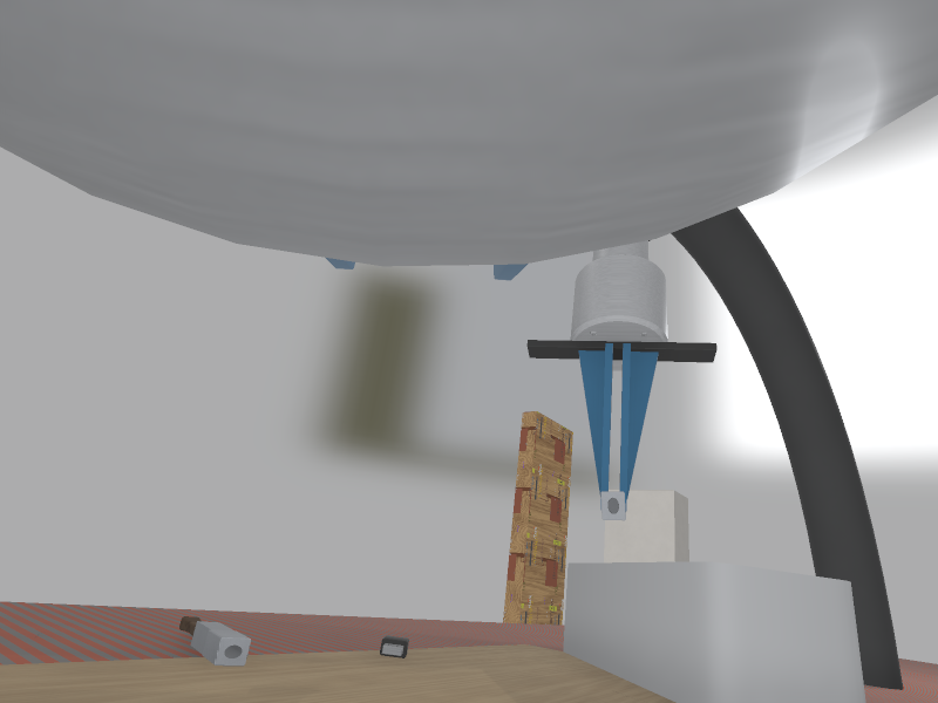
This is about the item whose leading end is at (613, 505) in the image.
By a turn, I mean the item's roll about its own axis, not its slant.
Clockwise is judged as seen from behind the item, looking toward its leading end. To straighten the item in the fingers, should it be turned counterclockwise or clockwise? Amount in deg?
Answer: 4° counterclockwise
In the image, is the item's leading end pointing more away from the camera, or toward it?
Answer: Toward
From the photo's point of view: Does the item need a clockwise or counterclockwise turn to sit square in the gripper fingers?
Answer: Clockwise
